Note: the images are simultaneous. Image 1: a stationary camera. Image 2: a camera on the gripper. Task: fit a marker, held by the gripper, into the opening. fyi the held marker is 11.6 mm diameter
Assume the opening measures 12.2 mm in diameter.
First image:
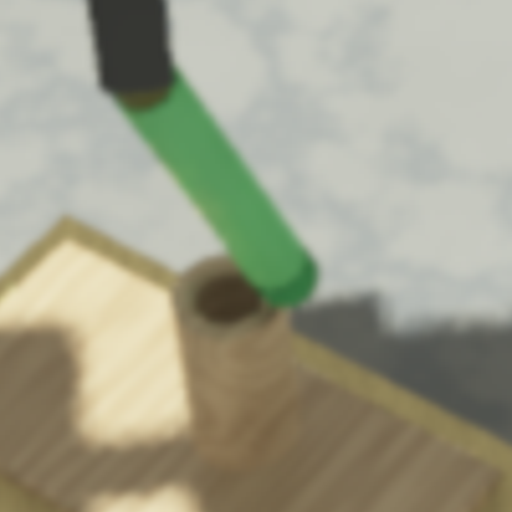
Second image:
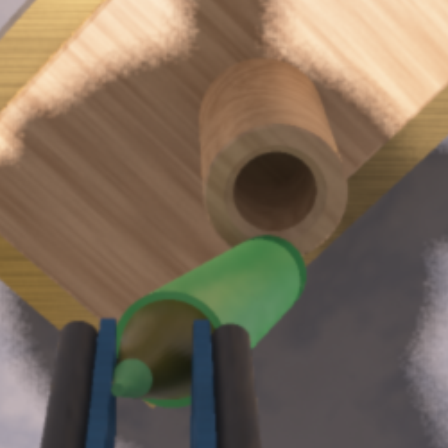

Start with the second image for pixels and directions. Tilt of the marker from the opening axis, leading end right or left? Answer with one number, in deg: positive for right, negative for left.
8

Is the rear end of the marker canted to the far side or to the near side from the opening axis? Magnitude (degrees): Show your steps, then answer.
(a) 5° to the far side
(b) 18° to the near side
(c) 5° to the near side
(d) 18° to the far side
Leading end at (267, 273)
50 mm back along its center line: (208, 319)
If it were straight, that would be at (293, 440)
The difference has a component of 121.3 px to the near side
At about 7.81 px/mm, that's 121.3 / 7.81 = 15.5 mm
Its rear end leans asin(15.5 / 50) = 18° that way, so its leading end points to the far side
Answer: b

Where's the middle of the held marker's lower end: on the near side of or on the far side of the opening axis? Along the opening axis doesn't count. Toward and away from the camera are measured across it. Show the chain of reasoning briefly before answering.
The second image: leading end at (267, 273), opening at (275, 195)
The first image: leading end at (291, 281), opening at (227, 293)
Let g be the gap along the axis, d the offset away from the second image's camera, and s the offset to the right in the second image
s ≈ -3.0 mm
In the second image it looks 11.1 mm out along the axis: 0.34 g + 0.94 d + 0.02 s = 11.1
In the first image it looks 0.5 mm out along the axis: 0.67 g + 0.14 d + 0.73 s = 0.5
Solving: g = 1.7 mm, d = 11.3 mm
Answer: far side
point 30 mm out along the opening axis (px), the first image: (212, 178)
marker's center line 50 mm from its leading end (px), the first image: (193, 148)
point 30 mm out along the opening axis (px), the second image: (290, 275)
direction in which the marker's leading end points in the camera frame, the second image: [0.20, -0.17, 0.96]
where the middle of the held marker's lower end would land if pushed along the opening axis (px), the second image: (267, 269)
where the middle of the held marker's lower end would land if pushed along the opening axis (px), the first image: (292, 288)

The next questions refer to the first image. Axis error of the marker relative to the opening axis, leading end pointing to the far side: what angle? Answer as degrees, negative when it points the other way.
12
